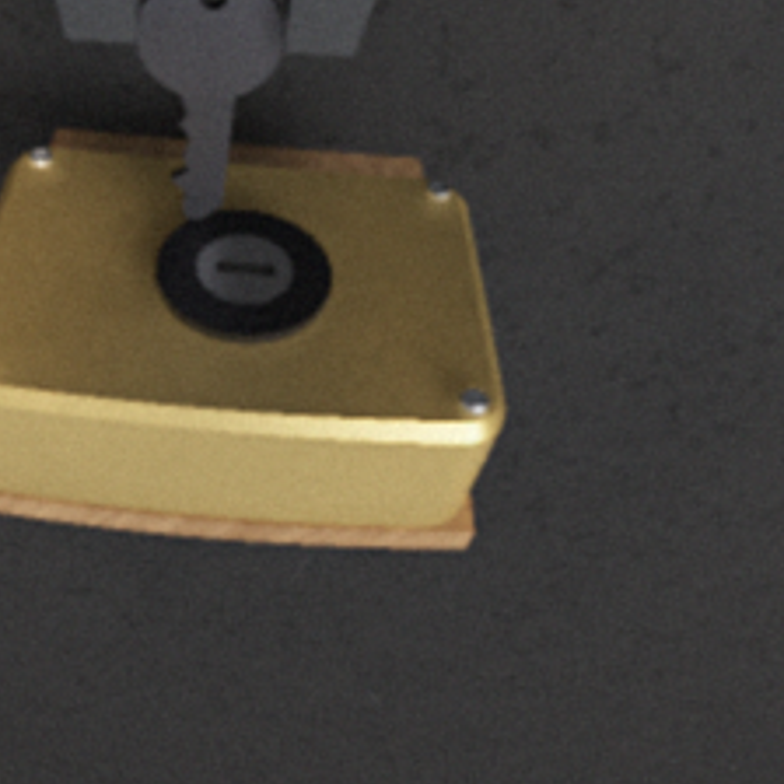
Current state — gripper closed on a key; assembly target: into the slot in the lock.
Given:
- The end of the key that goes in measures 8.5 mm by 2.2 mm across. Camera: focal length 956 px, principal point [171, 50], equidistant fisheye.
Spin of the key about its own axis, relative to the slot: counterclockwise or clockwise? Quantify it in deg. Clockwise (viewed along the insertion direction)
counterclockwise, 1.9°
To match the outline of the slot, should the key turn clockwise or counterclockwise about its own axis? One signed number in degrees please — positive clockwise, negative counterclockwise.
+1.9
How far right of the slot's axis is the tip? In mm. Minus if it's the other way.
-8.6
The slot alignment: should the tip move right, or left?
right
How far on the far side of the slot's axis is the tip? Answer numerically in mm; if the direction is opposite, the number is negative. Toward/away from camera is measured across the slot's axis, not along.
+9.9
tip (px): [193, 213]
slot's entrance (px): [244, 268]
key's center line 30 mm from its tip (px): [208, 49]
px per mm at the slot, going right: 6.6
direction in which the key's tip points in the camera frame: [-0.06, 0.87, 0.49]
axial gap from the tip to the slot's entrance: 1.2 mm
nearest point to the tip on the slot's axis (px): [245, 262]
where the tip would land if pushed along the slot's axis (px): [193, 219]
